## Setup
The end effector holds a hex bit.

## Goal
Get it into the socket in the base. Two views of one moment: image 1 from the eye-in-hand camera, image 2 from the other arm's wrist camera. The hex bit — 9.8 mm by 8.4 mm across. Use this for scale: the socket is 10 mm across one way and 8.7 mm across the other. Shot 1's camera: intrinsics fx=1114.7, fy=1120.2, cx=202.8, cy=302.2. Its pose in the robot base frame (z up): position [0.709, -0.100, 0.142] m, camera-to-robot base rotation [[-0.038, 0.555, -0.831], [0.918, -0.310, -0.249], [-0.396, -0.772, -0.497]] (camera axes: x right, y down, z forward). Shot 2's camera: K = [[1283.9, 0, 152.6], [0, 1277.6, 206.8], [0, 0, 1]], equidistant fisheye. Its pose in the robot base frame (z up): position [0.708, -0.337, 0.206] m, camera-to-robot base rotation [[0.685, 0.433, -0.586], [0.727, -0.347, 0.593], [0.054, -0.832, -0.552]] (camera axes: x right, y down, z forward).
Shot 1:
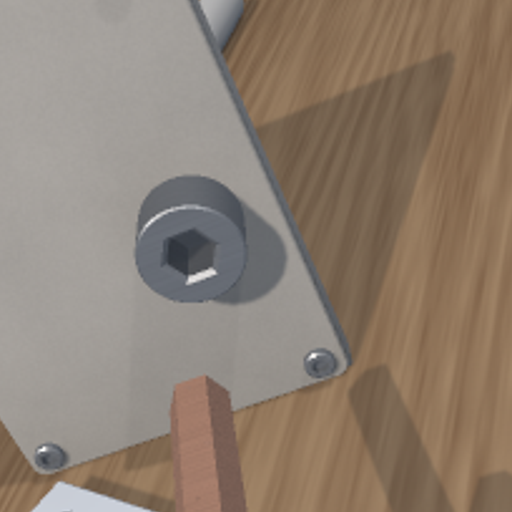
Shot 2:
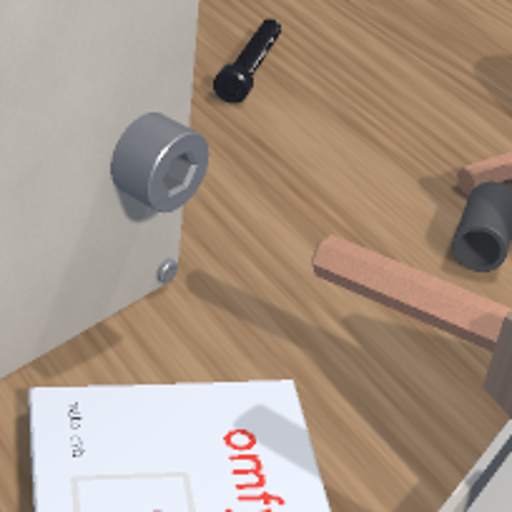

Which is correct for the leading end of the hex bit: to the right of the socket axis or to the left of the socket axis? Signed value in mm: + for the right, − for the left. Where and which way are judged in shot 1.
1.5
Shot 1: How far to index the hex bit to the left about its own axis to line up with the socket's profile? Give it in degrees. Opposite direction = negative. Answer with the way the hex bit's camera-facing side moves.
4
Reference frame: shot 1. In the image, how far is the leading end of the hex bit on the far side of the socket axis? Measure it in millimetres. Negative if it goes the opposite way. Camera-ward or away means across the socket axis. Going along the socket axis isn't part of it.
1.0
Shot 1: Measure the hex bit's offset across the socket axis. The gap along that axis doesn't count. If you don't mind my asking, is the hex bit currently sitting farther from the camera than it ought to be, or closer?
farther
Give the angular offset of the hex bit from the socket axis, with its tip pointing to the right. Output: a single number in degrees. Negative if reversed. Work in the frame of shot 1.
-3
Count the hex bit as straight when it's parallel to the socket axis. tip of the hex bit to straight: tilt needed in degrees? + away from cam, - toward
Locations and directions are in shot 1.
-5°
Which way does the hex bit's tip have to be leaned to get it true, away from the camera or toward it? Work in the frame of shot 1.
Toward
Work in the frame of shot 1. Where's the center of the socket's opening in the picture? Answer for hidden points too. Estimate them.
(190, 256)
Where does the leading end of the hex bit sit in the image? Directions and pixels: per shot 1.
(199, 399)
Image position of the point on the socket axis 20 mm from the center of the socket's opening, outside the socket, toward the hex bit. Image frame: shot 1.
(190, 316)
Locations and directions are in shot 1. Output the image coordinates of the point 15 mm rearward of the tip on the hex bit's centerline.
(205, 456)
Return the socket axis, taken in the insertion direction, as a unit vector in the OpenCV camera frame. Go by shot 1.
[0.00, -0.54, 0.84]
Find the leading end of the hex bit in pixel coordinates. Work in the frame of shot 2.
(321, 254)
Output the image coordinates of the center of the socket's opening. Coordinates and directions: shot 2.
(180, 173)
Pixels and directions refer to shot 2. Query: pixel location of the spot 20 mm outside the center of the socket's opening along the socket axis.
(244, 208)
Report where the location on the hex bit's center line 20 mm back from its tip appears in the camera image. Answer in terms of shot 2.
(400, 287)
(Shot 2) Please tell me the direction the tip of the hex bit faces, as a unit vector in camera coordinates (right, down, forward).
[-0.78, -0.34, 0.53]
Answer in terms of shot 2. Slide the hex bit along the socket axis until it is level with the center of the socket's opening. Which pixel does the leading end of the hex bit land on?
(182, 177)
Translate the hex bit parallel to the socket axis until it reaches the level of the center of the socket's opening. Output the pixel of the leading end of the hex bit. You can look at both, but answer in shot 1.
(198, 261)
